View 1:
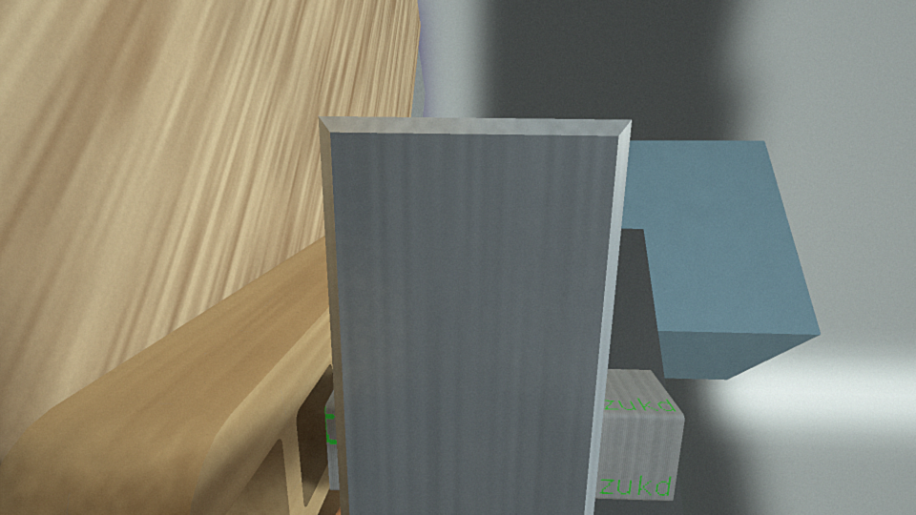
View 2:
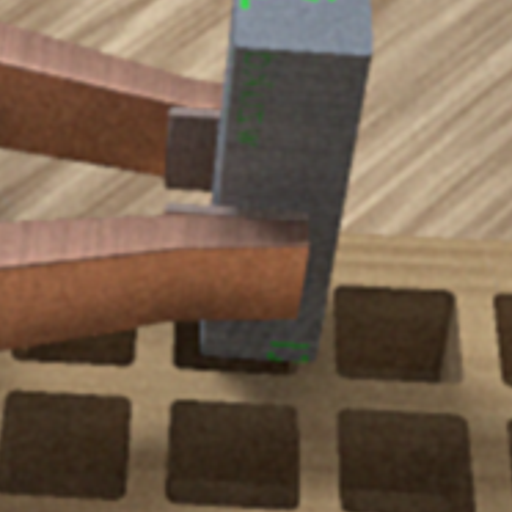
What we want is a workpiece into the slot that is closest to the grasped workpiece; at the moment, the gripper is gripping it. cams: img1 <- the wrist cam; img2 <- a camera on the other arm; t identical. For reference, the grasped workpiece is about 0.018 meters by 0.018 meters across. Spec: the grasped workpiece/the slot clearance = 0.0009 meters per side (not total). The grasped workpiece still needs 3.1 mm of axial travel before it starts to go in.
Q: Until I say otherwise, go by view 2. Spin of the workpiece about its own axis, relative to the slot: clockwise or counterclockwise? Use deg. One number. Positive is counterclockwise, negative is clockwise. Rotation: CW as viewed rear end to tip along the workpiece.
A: 0
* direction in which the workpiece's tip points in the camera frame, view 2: [-0.01, 0.69, 0.72]

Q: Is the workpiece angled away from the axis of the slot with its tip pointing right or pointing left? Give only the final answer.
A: left
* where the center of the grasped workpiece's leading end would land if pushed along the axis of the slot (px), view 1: (325, 421)
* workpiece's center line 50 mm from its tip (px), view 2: (292, 80)
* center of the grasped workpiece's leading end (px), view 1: (340, 422)

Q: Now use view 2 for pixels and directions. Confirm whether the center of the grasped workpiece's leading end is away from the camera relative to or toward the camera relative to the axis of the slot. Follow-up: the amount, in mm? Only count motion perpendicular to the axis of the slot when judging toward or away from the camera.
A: 0 mm
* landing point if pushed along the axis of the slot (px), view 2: (257, 327)
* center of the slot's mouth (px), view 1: (319, 430)

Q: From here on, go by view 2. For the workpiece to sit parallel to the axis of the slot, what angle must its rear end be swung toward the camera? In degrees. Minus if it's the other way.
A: -1

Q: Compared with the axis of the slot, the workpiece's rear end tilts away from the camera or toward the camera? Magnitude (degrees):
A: toward, 1 degree
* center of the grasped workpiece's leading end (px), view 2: (258, 314)
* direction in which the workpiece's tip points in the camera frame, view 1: [-1.00, -0.02, 0.03]
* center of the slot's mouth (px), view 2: (235, 325)
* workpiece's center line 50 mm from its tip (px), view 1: (591, 429)
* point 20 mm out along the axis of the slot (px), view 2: (242, 238)
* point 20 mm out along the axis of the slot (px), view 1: (421, 434)
